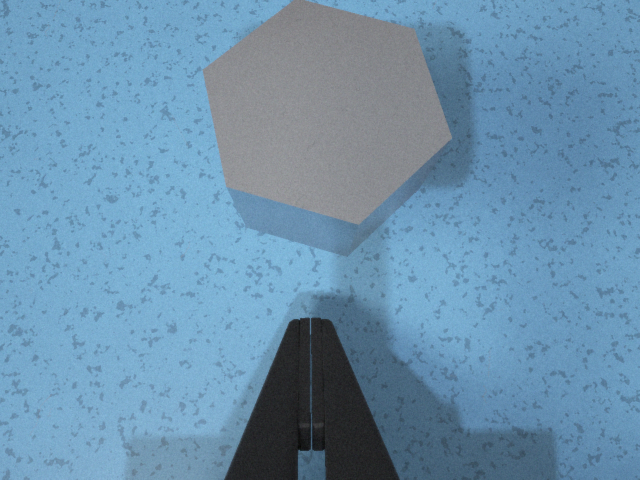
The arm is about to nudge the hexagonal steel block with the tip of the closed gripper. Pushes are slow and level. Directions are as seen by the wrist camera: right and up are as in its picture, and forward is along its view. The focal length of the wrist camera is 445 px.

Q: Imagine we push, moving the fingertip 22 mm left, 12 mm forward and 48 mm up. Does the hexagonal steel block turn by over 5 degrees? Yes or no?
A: Yes
